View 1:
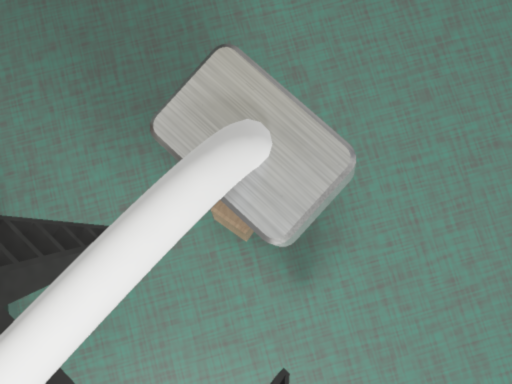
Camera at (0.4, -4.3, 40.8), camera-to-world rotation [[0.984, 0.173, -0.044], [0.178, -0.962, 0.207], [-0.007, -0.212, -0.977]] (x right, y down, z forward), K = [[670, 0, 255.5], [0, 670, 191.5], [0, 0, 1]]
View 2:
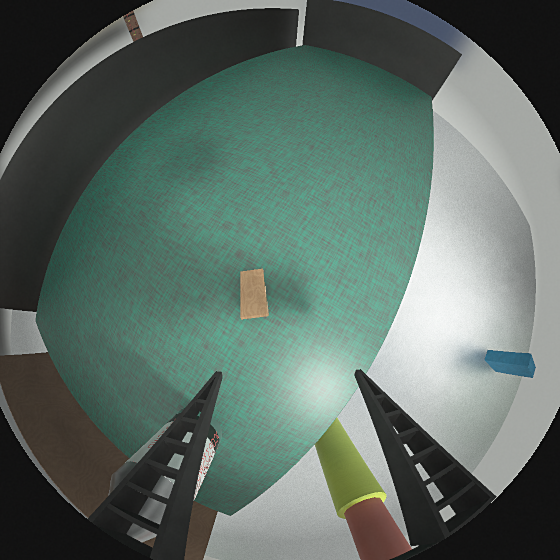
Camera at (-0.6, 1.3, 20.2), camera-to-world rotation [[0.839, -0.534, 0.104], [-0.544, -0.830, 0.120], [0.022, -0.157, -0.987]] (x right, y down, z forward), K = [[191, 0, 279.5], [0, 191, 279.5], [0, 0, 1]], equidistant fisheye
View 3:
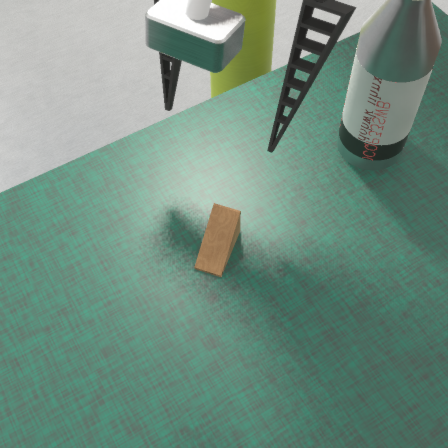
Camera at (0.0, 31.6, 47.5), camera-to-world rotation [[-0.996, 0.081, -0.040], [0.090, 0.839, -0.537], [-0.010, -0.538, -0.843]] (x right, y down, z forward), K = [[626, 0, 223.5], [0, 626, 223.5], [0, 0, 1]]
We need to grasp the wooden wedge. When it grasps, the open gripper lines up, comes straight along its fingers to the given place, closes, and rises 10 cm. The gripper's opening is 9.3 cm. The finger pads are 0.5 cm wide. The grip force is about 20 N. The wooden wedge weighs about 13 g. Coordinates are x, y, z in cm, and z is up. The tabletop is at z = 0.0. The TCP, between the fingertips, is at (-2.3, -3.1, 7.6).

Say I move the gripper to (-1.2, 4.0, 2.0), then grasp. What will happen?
It slips out as the fingers close.
